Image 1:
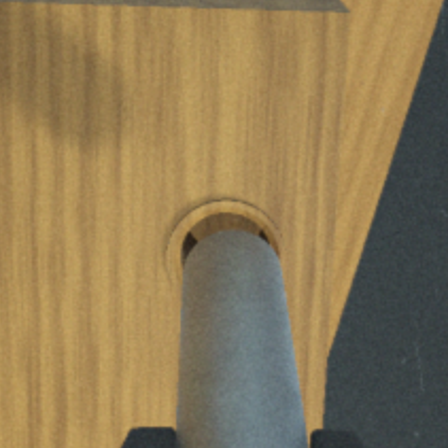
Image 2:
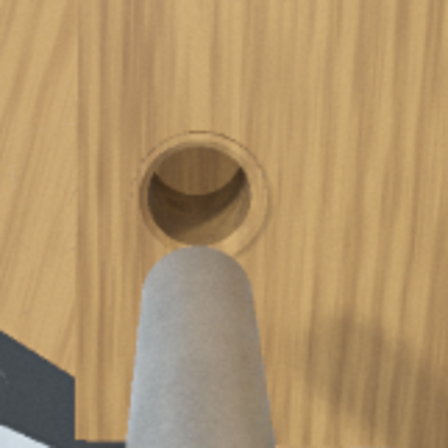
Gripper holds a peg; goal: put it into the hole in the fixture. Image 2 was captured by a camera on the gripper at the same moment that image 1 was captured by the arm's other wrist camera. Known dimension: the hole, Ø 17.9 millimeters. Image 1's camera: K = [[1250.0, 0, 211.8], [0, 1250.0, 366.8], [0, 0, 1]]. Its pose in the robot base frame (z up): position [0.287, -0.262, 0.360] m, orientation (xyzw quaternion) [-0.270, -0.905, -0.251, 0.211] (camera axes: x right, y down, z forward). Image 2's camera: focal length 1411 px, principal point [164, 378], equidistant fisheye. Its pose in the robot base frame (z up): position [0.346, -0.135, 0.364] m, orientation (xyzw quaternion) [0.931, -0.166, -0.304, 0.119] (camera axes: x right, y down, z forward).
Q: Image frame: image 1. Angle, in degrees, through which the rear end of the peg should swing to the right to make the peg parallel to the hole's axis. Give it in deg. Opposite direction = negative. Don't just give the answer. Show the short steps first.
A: Leading end at [232, 277]
50 mm back along its center line: [239, 415]
If it were straight, that would be at [236, 396]
The difference has a component of 3.2 px to the right
At about 7.56 px/mm, that's 3.2 / 7.56 = 0.4 mm
Its rear end leans asin(0.4 / 50) = 0° that way
So: 0
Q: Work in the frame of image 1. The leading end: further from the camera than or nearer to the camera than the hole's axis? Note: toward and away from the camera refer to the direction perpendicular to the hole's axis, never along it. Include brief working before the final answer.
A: Image 1: leading end at [232, 277], hole at [226, 258]
Image 2: leading end at [197, 299], hole at [199, 198]
Let g be the gap along the axis, d the offset away from image 1's camera, and s the offset to the right in image 1
s ≈ 1.0 mm
In image 1 it looks 3.1 mm out along the axis: 0.3 g + 0.95 d - 0.01 s = 3.1
In image 2 it looks 15.1 mm out along the axis: 0.28 g - 0.96 d - 0.04 s = 15.1
Solving: g = 31.4 mm, d = -6.6 mm
So: nearer
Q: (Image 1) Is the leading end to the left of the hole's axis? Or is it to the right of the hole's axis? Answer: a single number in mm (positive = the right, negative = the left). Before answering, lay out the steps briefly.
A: Leading end at [232, 277], hole at [226, 258]
Gap along the axis ≈ 31.6 mm
Pushed straight in, it lands at [230, 225]
Its miss has a component of 5.4 px to the right
Scale that way ≈ 5.17 px/mm
Offset = 5.4 / 5.17 = 1.0 mm
So: +1.0
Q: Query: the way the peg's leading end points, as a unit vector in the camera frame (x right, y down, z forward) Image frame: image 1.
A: [-0.01, -0.43, 0.90]
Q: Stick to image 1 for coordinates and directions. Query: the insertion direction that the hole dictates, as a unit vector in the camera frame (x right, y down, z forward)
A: [0.00, -0.38, 0.92]
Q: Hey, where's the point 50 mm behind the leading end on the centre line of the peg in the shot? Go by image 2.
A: [200, 424]
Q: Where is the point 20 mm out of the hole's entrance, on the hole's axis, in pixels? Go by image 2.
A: [201, 234]
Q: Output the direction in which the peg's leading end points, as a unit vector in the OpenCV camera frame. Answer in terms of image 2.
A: [0.01, -0.35, 0.94]
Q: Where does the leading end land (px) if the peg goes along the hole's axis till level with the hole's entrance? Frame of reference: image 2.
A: [194, 236]
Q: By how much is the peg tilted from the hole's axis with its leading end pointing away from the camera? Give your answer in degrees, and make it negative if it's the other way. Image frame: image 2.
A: +3
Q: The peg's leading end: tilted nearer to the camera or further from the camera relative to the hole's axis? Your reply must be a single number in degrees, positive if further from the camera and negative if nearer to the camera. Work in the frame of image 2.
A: +3
